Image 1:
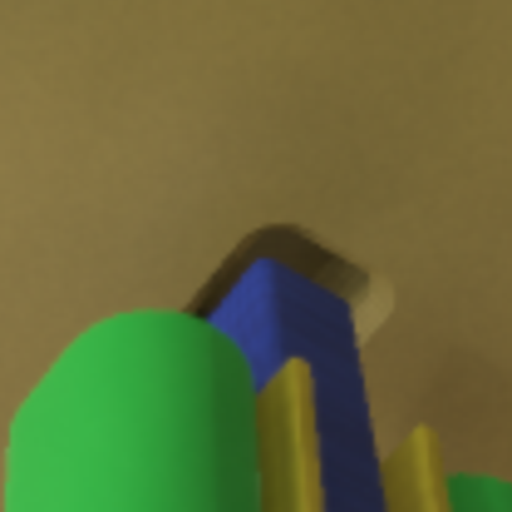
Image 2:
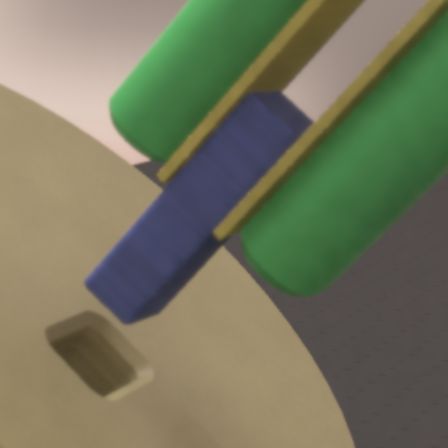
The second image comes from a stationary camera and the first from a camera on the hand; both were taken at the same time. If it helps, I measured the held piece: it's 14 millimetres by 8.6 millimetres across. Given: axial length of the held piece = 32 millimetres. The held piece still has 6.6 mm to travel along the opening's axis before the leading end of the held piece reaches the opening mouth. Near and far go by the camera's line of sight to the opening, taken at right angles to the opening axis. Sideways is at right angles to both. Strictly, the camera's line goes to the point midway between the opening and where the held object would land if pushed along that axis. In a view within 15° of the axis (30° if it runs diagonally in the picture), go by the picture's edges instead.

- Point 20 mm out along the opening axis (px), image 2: (198, 248)
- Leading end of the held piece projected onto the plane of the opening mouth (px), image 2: (90, 332)
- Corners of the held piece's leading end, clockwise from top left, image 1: (261, 250), (357, 304), (246, 435), (153, 386)
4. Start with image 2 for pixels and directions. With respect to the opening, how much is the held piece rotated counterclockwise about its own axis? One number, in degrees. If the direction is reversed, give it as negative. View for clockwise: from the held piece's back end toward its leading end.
0
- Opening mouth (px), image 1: (268, 332)
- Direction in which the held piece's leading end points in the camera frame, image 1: [-0.02, -0.64, 0.77]
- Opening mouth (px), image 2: (100, 354)
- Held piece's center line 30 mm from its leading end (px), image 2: (278, 124)
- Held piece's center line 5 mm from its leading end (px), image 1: (258, 386)
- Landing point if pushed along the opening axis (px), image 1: (250, 290)
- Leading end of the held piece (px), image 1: (253, 346)
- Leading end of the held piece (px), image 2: (121, 298)
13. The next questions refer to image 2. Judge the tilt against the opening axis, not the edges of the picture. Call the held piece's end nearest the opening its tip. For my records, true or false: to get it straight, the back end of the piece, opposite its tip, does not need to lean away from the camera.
True
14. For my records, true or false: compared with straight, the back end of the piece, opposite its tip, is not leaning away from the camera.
False
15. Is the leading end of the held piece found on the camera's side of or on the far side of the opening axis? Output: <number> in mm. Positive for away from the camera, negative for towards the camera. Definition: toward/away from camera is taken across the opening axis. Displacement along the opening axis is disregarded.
3
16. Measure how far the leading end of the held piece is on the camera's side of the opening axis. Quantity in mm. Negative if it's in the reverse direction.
-3
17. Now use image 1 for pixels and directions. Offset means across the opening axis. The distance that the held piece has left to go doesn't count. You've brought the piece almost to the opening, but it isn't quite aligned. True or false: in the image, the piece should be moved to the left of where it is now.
False
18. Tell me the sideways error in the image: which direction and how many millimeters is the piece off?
Left, 1 mm
